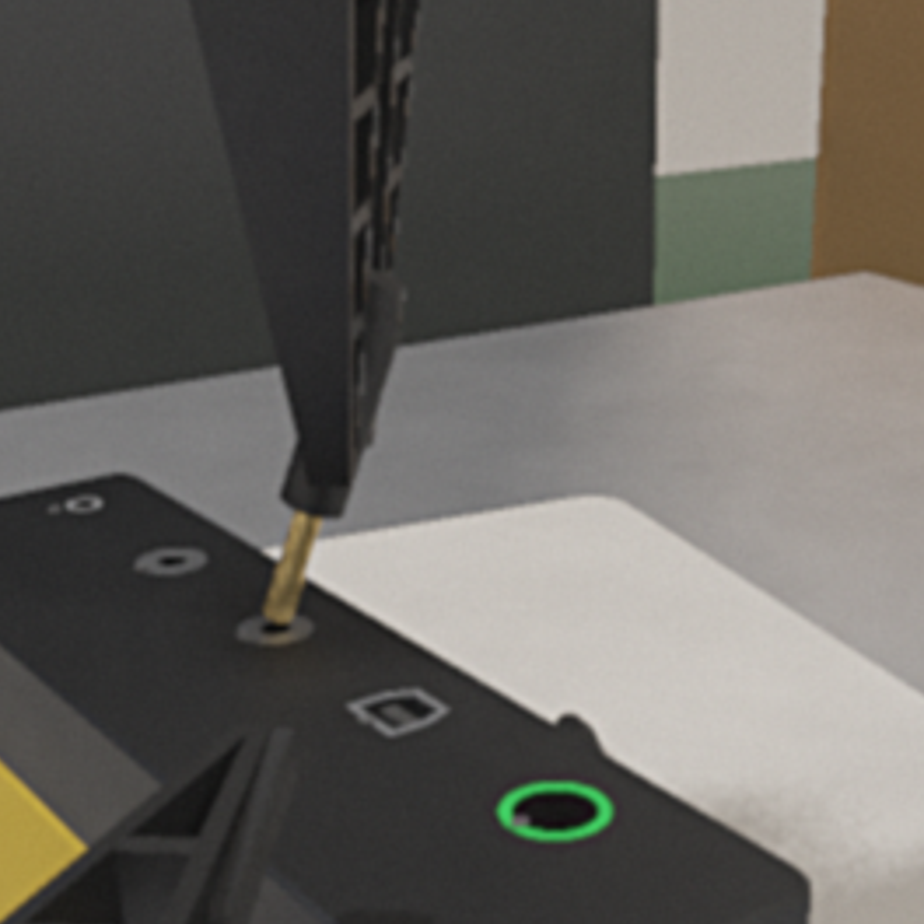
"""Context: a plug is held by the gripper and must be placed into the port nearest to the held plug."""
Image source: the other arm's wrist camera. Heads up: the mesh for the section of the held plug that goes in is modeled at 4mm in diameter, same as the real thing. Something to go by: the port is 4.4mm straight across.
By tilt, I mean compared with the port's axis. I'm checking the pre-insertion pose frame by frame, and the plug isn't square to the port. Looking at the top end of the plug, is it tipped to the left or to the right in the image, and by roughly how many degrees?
To the right, about 19°
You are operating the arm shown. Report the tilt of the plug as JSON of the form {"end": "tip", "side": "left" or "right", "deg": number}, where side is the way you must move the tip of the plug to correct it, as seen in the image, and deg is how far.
{"end": "tip", "side": "right", "deg": 19}
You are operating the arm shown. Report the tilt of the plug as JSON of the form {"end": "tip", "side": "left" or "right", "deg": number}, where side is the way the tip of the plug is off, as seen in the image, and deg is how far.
{"end": "tip", "side": "left", "deg": 19}
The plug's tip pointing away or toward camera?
away
